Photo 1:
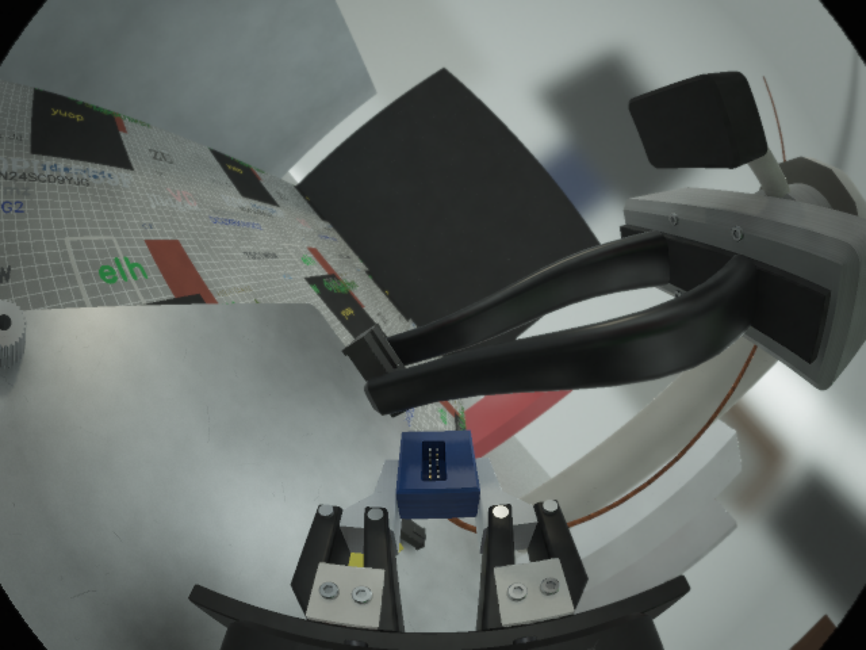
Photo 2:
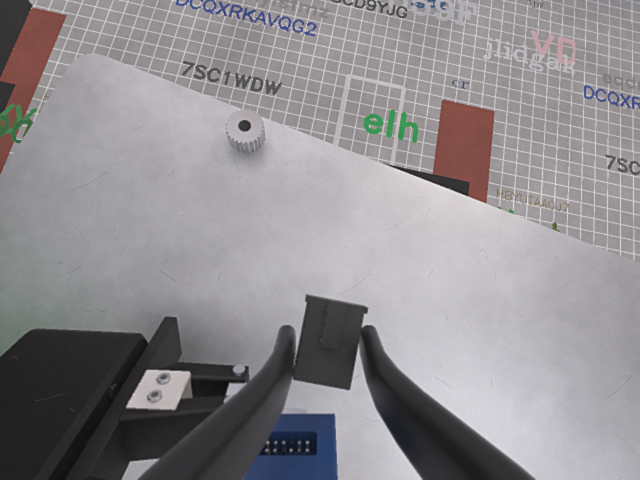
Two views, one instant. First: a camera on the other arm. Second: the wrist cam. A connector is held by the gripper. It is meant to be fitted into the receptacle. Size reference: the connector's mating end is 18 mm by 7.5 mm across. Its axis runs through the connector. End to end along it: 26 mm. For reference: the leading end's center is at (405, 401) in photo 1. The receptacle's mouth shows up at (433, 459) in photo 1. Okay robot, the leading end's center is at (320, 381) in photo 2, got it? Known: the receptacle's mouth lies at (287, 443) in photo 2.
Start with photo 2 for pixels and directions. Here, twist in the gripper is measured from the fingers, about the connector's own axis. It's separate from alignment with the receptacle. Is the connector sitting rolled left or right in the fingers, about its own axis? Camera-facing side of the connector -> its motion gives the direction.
Right
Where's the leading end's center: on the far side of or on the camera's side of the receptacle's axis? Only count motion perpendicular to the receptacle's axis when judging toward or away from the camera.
Far side
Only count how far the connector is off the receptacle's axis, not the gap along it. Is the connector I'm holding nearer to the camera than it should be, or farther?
It's farther than it should be.
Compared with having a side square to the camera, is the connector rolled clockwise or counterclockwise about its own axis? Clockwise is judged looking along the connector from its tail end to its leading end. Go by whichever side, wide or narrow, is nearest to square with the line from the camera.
Counterclockwise
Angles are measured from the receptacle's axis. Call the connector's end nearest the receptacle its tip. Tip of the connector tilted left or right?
Left
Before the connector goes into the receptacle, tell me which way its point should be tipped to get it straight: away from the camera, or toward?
Away
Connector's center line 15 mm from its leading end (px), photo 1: (379, 363)
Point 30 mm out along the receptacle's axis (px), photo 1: (431, 384)
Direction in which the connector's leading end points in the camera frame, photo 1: [0.53, 0.83, 0.15]
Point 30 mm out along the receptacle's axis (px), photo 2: (282, 371)
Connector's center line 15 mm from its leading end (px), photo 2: (329, 333)
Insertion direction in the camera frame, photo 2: [0.00, 0.90, 0.44]
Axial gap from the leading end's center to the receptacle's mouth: 1.7 cm
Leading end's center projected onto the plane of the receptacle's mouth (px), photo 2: (320, 419)
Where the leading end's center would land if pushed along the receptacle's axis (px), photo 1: (409, 438)
